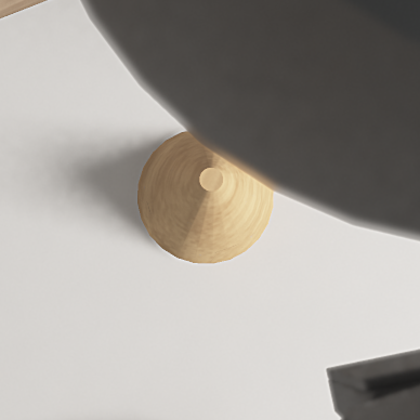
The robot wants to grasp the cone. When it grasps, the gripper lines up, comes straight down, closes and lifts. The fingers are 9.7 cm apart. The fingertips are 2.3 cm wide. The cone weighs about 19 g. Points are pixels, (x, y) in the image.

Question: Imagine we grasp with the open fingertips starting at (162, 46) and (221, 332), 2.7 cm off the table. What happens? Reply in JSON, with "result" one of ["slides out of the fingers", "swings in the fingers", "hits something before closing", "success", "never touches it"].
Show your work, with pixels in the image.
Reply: Way in: clear.
The fingers overlap it by 1.8 cm from their tips.
Width at the pads: 2.2 cm
Once gripped, the pads press on it about 25° from head-on.
Weight: about 19 g
Center of mass: (207, 191), 0.2 cm horizontally from the middle of where it's gripped
The pads can hold that.
Answer: {"result": "success"}
